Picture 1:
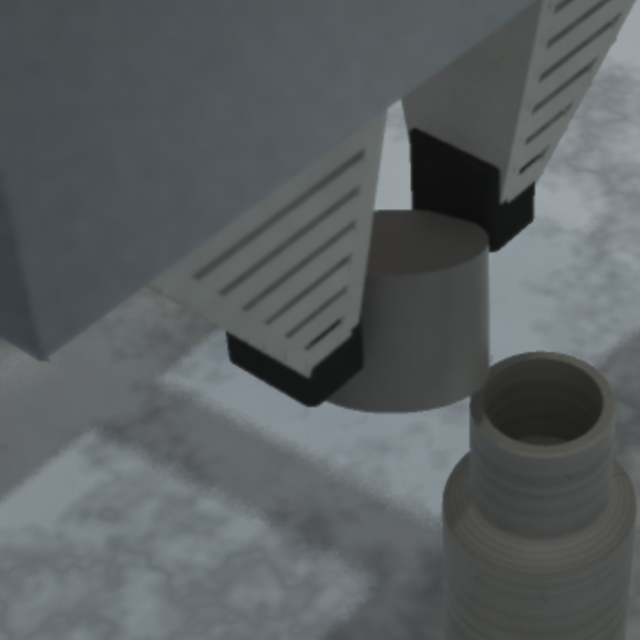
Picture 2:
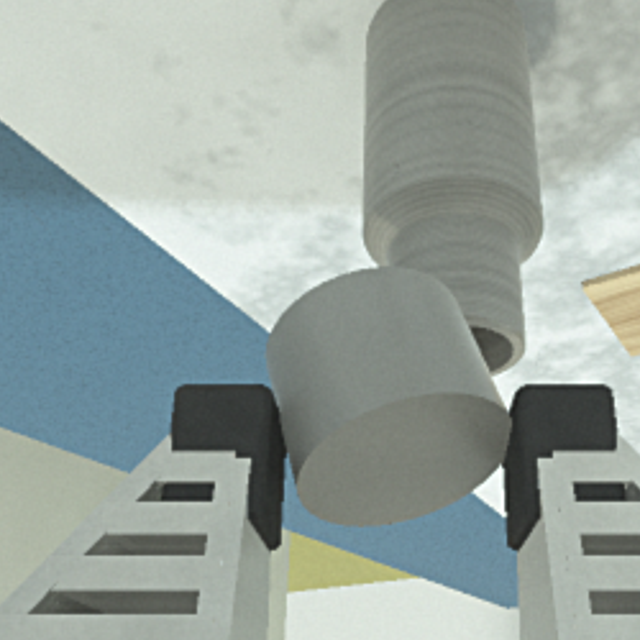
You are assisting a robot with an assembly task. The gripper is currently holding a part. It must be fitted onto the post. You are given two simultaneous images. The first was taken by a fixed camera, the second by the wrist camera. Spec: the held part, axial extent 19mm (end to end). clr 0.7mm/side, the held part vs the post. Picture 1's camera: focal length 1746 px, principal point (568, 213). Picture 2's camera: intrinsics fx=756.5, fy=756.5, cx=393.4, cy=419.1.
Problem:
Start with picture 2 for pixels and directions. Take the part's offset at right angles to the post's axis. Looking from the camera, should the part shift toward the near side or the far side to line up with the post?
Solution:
Far side

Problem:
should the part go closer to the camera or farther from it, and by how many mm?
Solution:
farther from the camera, 15.7 mm

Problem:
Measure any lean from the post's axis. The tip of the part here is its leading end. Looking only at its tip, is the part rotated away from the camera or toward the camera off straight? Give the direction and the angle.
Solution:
Away from the camera, 13°

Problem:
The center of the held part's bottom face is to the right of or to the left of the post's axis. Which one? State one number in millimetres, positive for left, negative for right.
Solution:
12.5

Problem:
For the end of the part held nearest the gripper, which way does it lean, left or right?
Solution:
right

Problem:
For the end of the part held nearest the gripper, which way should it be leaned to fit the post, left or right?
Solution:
left

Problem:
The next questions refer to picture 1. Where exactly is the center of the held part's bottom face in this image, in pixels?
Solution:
(397, 373)

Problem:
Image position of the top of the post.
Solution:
(543, 400)

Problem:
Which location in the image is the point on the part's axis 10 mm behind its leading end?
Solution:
(395, 305)

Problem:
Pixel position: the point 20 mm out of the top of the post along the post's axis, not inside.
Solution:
(546, 295)

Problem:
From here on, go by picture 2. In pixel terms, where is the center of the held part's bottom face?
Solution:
(364, 342)

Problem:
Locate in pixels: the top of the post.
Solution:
(456, 354)

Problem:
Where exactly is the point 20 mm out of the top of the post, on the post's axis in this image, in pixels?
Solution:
(461, 482)

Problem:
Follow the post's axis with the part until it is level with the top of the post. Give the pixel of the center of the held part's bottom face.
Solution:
(365, 298)

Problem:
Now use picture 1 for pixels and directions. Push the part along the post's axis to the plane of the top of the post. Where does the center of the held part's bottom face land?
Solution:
(398, 406)

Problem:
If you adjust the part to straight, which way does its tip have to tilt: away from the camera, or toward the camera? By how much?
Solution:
Away from the camera, 21 degrees

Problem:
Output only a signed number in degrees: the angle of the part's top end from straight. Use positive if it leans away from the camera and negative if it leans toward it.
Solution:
21
